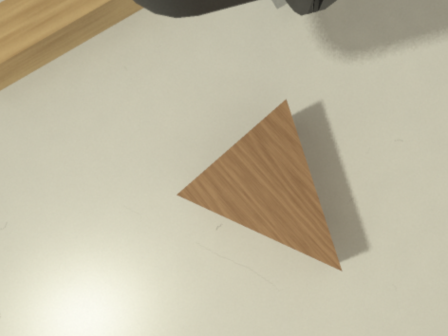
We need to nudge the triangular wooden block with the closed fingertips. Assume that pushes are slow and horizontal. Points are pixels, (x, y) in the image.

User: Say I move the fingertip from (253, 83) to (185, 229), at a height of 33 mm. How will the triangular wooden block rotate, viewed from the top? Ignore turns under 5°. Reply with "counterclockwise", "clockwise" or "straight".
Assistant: counterclockwise
